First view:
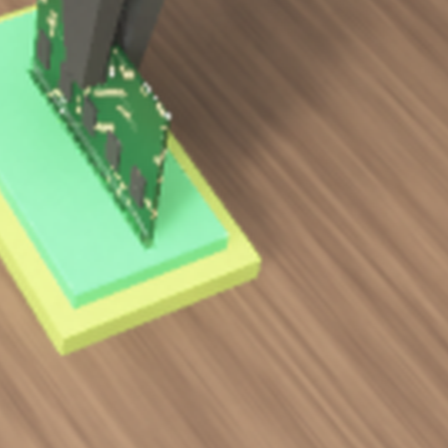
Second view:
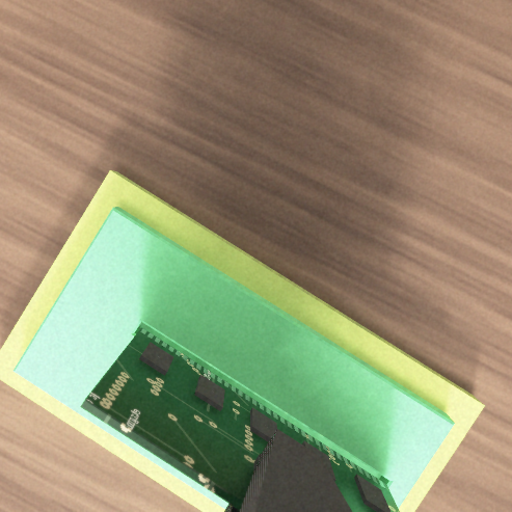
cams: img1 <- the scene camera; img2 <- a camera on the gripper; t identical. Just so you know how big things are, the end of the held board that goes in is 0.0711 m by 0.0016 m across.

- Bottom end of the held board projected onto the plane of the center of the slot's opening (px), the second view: [261, 405]
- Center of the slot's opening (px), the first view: [89, 154]
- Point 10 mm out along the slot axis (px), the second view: [261, 421]
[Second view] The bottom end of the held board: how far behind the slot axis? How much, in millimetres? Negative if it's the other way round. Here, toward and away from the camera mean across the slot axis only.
-0.2
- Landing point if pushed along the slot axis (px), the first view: [89, 153]
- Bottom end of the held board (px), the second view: [261, 407]
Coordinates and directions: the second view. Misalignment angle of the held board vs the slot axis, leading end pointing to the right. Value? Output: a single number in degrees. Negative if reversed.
0
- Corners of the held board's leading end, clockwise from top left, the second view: [146, 330], [381, 480], [377, 485], [143, 335]
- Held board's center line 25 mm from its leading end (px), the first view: [96, 94]
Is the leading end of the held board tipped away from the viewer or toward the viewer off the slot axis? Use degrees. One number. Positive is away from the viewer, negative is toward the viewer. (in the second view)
0
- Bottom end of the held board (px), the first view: [90, 151]
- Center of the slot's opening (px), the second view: [260, 406]
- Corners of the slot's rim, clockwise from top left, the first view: [26, 69], [36, 66], [156, 244], [145, 248]
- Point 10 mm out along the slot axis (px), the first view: [91, 131]
